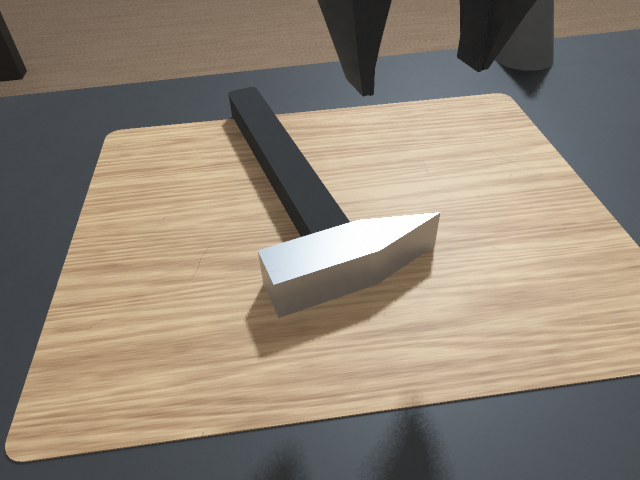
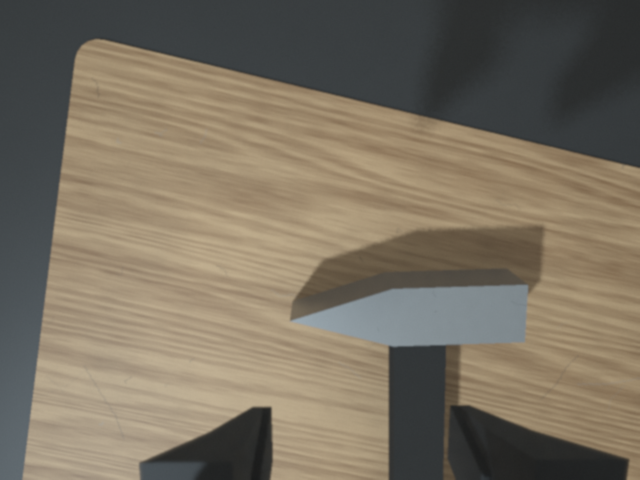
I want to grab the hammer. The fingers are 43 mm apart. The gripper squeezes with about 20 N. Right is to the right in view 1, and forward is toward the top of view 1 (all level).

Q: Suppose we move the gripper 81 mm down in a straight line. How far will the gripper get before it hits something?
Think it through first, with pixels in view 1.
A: Path of the gripper's tip: (417, 75) to (401, 232)
Height above the table: 98 mm to 17 mm
After 75 mm, a finger hits the hammer at (363, 245).
Answer: About 75 mm
